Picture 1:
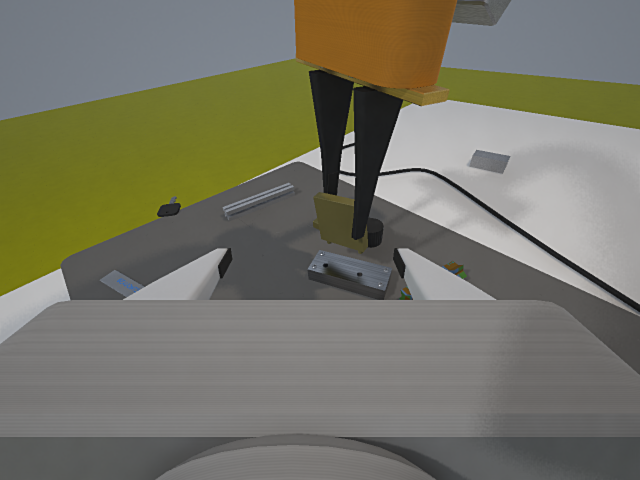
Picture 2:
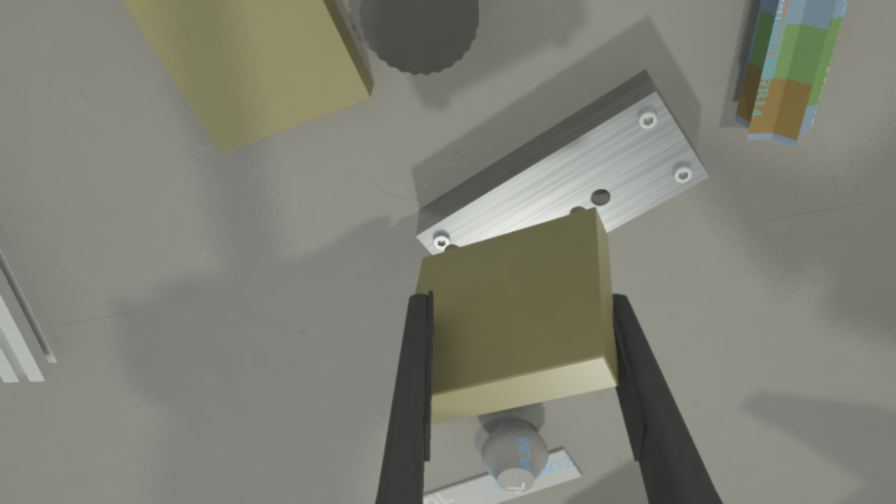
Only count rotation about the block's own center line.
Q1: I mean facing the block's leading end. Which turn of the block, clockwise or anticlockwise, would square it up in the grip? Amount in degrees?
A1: 25 degrees anticlockwise
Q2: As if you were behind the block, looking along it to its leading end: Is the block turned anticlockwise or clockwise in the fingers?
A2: Anticlockwise
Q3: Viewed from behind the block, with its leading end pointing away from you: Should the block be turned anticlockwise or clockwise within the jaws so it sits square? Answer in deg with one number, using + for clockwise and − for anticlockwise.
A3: +25
